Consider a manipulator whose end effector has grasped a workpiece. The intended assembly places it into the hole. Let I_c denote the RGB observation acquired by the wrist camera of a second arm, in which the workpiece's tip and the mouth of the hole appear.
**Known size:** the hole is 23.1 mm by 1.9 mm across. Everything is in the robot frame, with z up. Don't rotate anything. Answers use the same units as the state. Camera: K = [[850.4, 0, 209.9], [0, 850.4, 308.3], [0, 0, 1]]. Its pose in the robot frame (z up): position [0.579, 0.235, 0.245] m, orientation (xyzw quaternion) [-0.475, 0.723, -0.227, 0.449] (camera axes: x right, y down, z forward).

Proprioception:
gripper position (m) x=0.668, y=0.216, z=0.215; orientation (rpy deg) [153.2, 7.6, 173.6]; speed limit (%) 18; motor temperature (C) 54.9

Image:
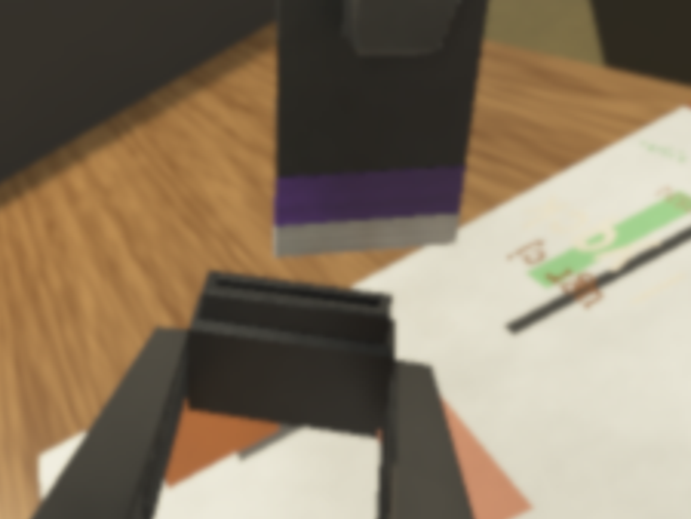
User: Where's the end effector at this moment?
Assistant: x=0.668, y=0.216, z=0.215
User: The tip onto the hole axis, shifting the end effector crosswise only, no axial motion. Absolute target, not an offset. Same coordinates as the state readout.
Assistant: x=0.681, y=0.218, z=0.219
